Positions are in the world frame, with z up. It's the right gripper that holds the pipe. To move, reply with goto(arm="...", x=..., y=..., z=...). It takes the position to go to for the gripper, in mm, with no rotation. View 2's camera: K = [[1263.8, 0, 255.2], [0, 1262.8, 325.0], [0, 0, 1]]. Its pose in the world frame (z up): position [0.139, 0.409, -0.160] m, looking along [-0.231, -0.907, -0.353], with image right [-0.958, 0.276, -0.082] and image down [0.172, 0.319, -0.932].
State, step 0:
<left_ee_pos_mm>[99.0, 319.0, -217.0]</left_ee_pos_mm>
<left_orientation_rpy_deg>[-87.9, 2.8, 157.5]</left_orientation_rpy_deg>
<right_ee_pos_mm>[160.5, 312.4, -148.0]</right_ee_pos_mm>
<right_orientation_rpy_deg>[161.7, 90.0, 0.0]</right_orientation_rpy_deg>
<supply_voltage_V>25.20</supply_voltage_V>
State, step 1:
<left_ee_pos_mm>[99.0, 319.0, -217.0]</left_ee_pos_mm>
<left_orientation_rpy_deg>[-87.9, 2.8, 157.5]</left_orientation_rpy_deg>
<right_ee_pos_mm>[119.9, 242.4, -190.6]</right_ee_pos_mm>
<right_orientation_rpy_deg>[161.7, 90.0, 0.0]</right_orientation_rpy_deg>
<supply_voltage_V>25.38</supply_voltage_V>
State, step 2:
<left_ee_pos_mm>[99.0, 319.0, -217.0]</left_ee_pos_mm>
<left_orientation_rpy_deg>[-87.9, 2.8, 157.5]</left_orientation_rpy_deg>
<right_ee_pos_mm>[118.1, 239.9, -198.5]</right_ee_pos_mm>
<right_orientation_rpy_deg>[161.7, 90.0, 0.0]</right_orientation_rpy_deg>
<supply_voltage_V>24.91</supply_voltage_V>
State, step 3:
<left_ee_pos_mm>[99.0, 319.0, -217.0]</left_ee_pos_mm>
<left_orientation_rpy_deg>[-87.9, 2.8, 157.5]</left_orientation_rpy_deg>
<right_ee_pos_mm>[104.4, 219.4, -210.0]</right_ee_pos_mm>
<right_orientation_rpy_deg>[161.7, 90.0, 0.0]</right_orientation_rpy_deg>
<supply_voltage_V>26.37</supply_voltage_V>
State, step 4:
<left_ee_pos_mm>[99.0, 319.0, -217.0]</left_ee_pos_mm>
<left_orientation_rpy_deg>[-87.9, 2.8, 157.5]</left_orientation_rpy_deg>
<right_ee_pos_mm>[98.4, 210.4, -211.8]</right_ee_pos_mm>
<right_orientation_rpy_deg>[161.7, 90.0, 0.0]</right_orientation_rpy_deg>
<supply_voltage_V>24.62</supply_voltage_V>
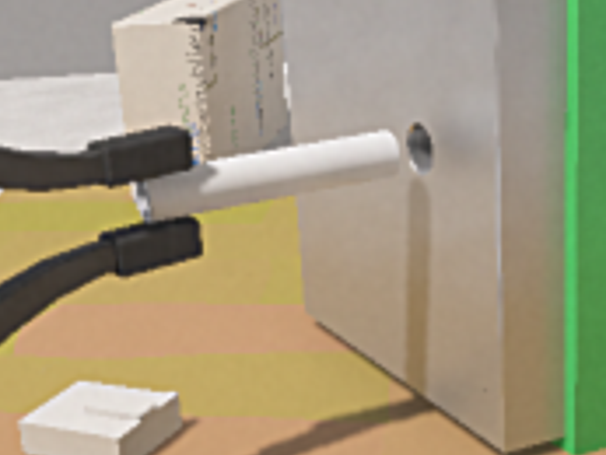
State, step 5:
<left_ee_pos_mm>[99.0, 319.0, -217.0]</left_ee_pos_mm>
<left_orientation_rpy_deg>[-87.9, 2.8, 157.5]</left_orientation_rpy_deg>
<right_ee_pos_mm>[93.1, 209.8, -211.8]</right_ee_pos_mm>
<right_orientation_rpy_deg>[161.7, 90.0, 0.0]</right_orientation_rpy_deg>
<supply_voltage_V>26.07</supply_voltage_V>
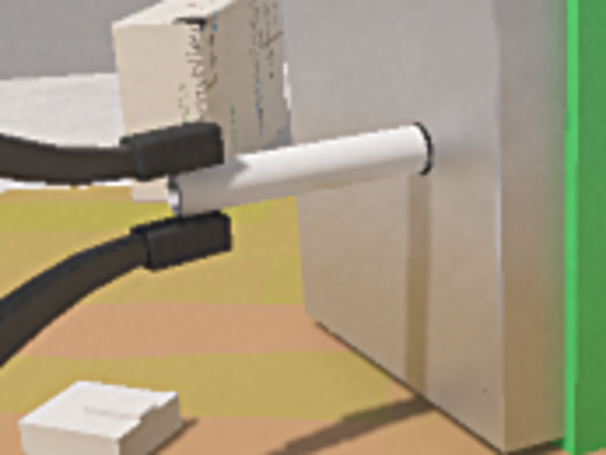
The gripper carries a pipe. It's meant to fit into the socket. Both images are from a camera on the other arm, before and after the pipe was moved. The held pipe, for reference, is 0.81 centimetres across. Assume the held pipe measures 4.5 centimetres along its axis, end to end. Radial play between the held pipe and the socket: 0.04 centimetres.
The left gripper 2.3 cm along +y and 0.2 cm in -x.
goto(arm="left", x=97.0, y=342.0, z=-217.0)

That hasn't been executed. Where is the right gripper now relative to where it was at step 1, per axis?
[-26.8, -32.6, -21.2]
